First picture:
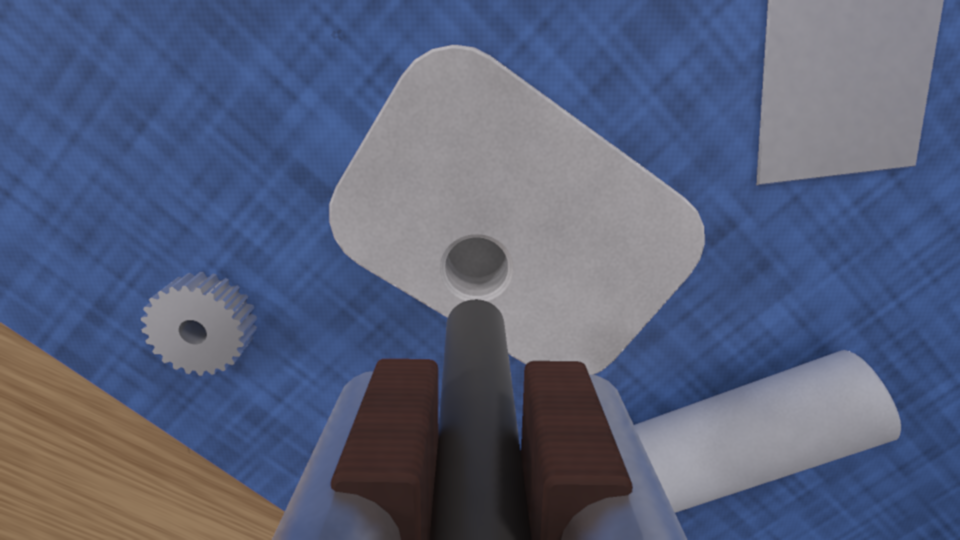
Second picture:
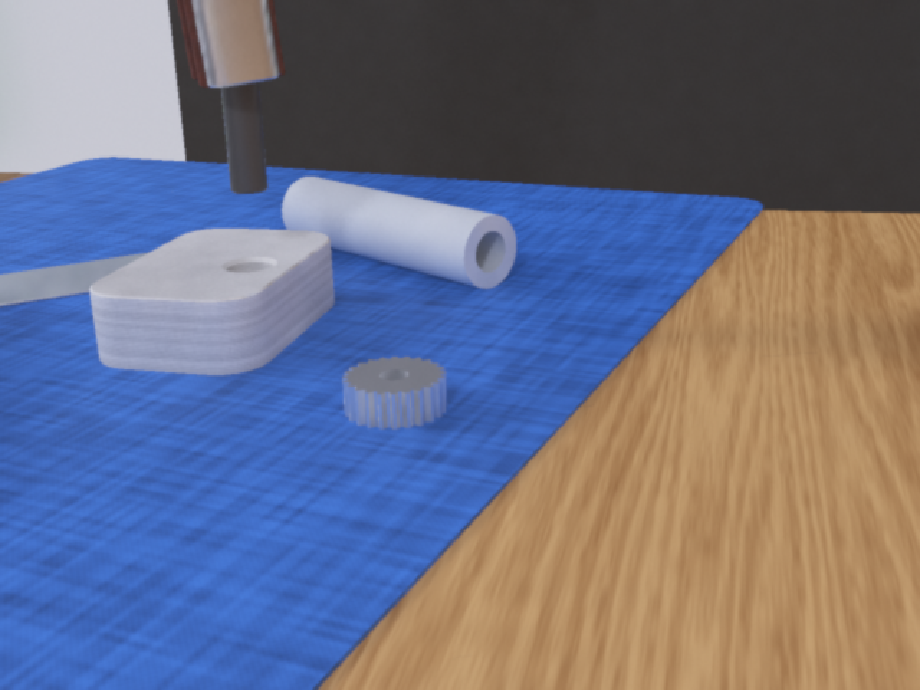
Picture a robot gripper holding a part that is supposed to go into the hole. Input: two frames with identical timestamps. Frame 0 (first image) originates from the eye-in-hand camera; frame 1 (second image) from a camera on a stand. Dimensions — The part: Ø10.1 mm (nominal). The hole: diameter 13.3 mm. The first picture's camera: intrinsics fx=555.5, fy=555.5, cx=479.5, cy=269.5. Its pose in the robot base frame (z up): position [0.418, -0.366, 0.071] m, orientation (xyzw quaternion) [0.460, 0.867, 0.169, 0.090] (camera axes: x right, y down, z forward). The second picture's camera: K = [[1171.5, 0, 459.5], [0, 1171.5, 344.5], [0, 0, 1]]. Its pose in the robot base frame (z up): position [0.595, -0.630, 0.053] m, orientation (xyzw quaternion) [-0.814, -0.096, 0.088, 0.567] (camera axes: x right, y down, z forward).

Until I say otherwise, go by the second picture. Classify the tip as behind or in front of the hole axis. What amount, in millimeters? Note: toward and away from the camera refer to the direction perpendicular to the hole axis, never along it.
Behind, 0.2 mm
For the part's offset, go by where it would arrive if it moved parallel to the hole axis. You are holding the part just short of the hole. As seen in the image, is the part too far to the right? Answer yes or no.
Yes
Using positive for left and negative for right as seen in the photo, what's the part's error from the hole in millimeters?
-1.9 mm
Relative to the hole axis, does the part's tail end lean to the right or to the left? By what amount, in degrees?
0°
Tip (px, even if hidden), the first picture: (475, 323)
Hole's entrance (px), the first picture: (476, 269)
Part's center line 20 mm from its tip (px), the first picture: (477, 390)
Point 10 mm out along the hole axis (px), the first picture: (476, 288)
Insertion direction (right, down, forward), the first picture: [0.00, -0.38, 0.93]
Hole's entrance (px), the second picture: (249, 264)
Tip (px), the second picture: (249, 191)
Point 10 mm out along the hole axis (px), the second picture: (246, 229)
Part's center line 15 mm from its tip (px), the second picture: (244, 135)
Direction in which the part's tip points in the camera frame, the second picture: [0.03, 0.95, 0.32]
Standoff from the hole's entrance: 20.6 mm
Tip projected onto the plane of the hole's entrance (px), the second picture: (256, 263)
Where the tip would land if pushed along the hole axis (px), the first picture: (476, 277)
